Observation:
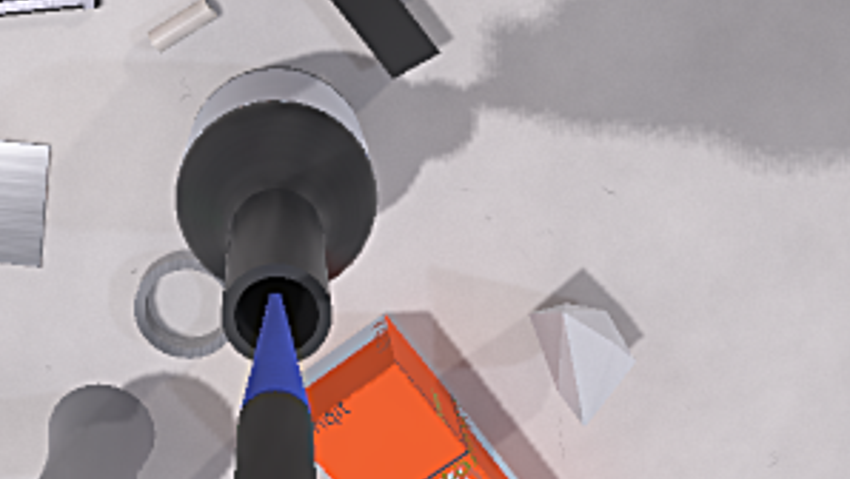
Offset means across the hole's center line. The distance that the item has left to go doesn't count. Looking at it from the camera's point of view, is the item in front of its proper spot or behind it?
front
